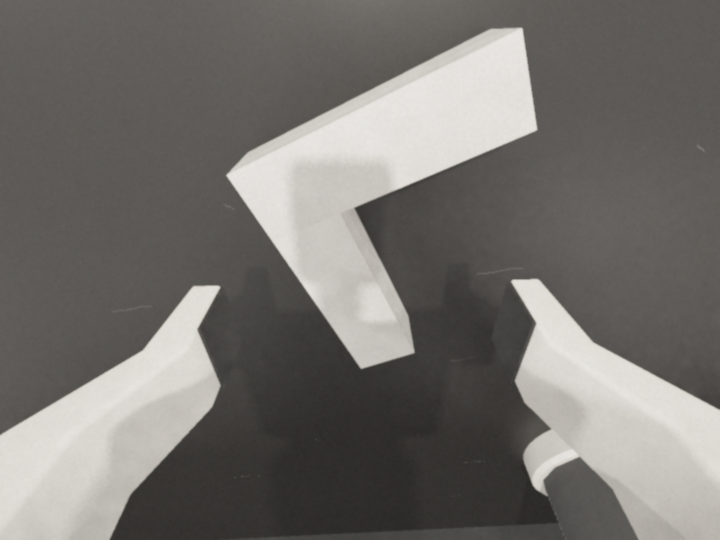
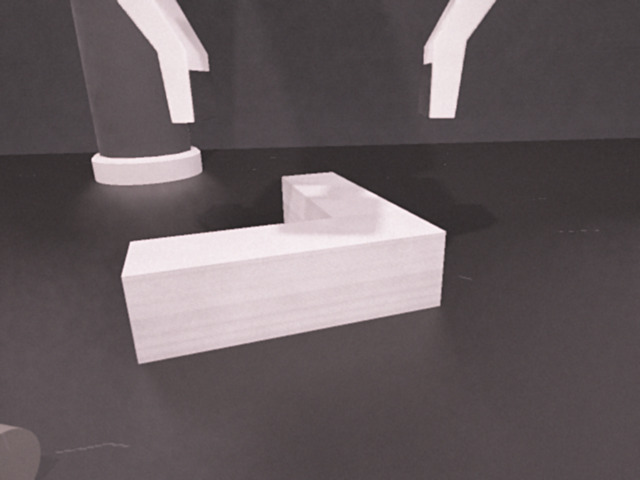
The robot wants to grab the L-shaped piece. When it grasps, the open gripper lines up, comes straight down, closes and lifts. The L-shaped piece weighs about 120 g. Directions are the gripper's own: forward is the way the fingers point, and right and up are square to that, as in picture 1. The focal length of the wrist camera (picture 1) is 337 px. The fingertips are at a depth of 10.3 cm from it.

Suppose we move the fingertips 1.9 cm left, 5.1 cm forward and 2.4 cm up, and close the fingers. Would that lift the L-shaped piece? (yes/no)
no
